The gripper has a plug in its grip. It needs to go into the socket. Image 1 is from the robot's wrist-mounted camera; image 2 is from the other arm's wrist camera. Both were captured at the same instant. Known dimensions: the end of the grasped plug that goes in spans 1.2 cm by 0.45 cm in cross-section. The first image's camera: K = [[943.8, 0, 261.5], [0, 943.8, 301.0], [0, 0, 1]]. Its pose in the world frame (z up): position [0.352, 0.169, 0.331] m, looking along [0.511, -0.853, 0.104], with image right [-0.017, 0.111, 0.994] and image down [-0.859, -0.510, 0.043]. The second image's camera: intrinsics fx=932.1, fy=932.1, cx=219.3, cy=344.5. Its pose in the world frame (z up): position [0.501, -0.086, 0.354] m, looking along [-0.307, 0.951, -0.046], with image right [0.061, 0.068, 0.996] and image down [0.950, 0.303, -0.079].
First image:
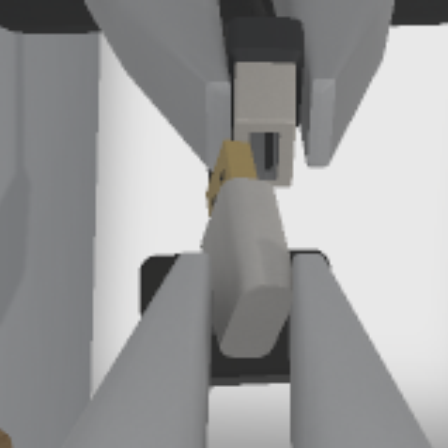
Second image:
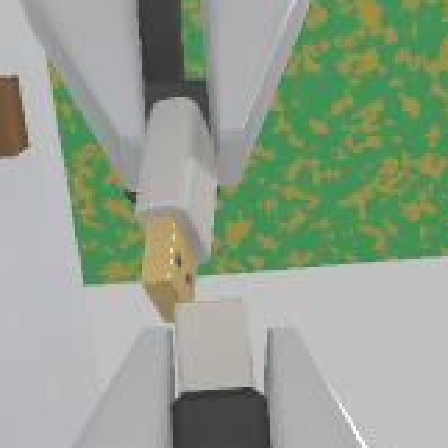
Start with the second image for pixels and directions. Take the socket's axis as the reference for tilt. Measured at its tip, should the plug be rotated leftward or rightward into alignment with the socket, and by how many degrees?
Rightward, 8°

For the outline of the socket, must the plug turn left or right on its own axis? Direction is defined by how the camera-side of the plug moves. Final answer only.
right

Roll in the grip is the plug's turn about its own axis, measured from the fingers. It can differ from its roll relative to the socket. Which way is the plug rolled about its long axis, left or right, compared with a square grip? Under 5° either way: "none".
left

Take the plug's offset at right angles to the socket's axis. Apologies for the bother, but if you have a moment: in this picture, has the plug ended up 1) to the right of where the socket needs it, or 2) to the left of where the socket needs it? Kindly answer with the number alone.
2

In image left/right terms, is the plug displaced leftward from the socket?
Yes

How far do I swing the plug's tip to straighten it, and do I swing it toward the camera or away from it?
11°, away from the camera

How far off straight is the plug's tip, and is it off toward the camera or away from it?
11°, toward the camera
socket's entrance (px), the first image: (263, 156)
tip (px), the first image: (227, 168)
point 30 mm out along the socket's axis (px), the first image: (262, 309)
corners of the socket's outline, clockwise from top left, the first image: (249, 131), (279, 132), (277, 180), (248, 179)
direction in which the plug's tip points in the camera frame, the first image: [-0.15, -0.74, 0.66]
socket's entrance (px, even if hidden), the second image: (209, 320)
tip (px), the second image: (166, 302)
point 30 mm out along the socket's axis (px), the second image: (193, 142)
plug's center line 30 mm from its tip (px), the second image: (182, 150)
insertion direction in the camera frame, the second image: [0.09, 0.95, -0.31]
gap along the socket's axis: 3.9 mm
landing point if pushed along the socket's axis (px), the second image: (168, 326)
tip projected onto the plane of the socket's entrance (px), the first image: (227, 150)
